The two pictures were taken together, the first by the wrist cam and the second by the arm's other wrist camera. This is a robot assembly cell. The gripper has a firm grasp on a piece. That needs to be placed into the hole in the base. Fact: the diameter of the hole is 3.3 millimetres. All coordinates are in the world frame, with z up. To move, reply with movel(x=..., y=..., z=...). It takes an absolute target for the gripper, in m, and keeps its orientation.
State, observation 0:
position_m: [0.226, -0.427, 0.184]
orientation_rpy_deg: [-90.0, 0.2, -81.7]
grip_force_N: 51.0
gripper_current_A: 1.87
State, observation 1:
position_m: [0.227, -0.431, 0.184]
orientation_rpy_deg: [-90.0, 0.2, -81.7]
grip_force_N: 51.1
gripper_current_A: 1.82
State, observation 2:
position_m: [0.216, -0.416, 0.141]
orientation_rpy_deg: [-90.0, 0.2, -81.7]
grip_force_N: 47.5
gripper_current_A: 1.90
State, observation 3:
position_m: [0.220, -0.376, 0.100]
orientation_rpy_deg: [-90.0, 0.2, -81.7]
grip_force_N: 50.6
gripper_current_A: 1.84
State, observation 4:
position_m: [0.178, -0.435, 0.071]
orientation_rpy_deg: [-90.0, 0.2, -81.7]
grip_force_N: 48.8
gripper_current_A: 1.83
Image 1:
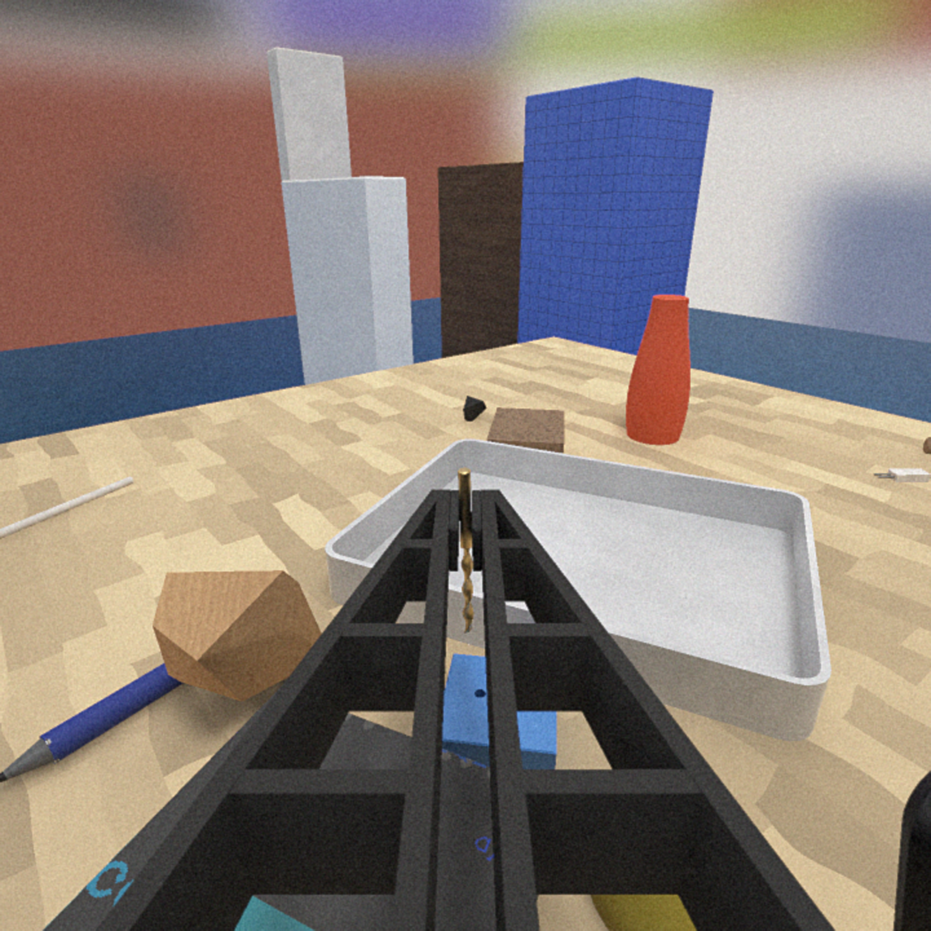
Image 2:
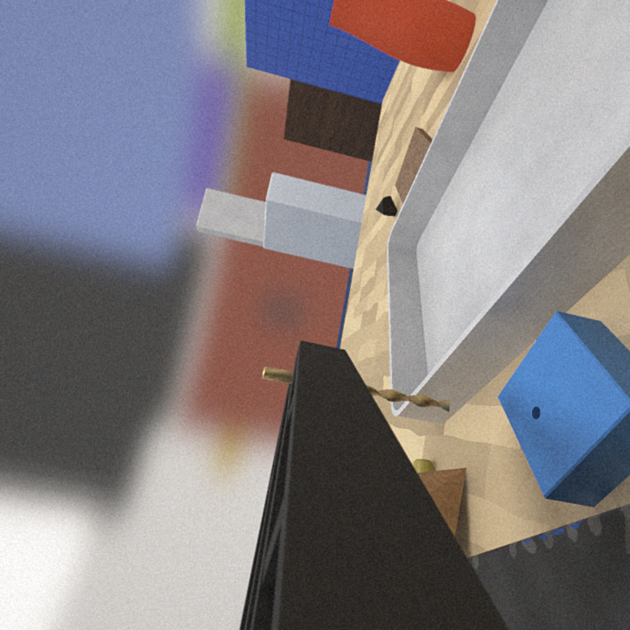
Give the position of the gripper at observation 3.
[0.220, -0.376, 0.100]
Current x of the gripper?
0.178
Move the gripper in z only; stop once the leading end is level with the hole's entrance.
movel(x=0.178, y=-0.435, z=0.048)
